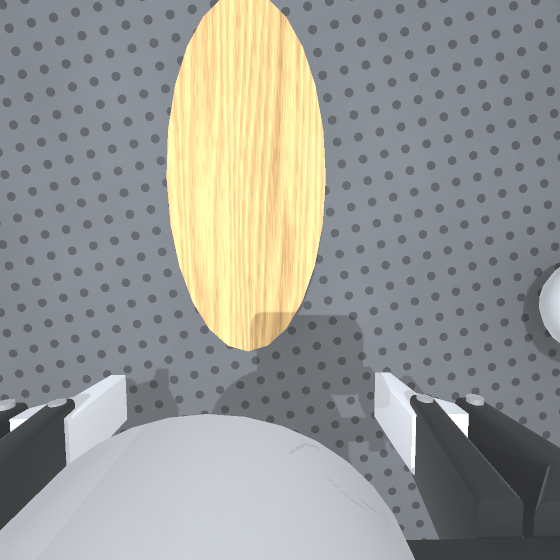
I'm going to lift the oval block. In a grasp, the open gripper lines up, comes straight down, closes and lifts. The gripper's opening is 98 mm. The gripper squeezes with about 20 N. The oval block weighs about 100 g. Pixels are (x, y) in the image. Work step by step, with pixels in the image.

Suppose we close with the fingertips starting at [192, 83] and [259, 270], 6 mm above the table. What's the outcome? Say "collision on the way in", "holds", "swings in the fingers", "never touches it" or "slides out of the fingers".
Way in: a finger hits the oval block at [185, 52].
Answer: collision on the way in
